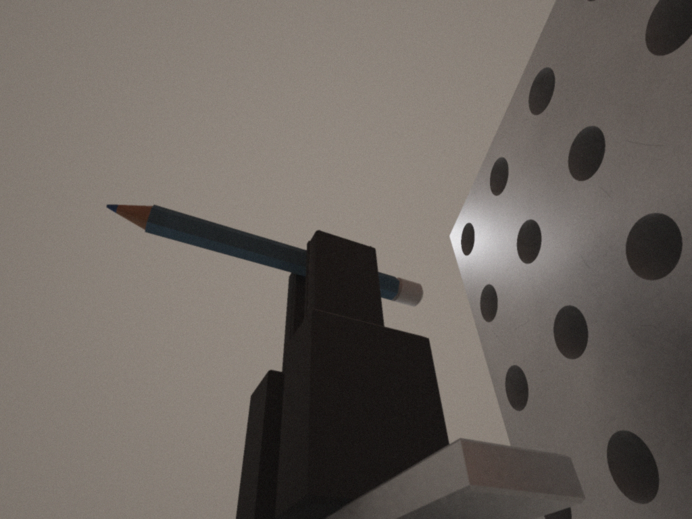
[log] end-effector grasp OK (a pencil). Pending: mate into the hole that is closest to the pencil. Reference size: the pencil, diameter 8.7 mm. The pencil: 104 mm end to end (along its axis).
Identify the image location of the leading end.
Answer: (418, 295)
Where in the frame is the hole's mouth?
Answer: (488, 303)
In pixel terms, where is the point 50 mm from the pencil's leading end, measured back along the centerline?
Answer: (287, 258)
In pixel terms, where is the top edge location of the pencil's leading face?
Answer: (419, 286)
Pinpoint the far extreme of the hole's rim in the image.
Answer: (480, 302)
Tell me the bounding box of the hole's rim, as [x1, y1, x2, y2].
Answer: [480, 284, 497, 322]
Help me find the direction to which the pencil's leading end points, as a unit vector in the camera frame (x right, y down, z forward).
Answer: [0.90, 0.28, 0.34]
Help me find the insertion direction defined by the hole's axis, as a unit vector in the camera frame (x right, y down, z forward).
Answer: [0.99, 0.06, 0.14]
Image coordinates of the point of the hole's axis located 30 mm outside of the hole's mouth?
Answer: (410, 299)
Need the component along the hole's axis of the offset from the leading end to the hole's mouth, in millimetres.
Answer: 27.5 mm
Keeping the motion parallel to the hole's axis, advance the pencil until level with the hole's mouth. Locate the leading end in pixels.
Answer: (489, 299)
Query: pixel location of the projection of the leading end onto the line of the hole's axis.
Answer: (417, 299)
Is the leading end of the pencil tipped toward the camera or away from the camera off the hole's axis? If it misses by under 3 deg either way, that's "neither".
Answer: away
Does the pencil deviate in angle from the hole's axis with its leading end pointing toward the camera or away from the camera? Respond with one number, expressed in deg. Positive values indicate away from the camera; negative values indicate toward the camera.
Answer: 13.6
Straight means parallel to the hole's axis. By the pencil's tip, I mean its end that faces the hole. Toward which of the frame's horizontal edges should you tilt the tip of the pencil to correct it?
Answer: Toward the top edge
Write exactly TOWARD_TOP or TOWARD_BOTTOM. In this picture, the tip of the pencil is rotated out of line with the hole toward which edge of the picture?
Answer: TOWARD_BOTTOM
